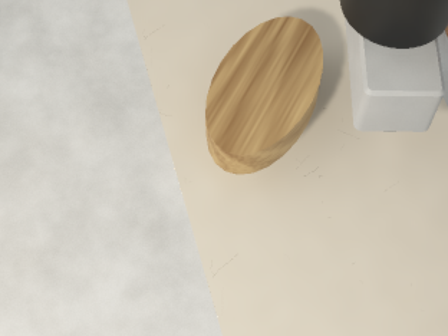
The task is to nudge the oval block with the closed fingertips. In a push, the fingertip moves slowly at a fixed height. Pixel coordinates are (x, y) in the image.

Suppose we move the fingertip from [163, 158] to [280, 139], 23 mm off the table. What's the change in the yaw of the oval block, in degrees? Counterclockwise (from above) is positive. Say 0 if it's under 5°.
34

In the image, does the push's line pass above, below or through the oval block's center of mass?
Below it

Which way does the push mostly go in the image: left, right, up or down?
right
